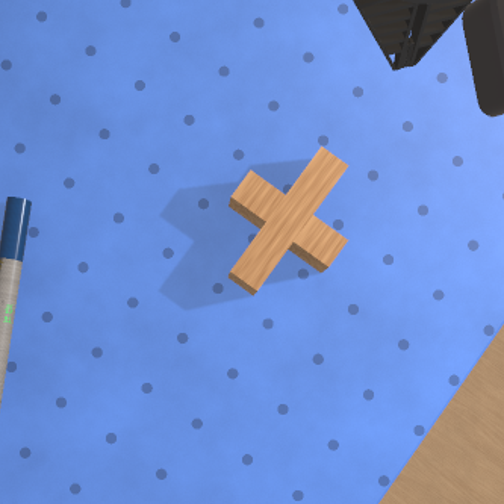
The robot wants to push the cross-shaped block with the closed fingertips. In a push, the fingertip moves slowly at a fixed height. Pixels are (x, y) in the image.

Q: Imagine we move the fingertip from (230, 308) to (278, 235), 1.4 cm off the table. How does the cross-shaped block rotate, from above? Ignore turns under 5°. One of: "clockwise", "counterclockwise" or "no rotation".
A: no rotation
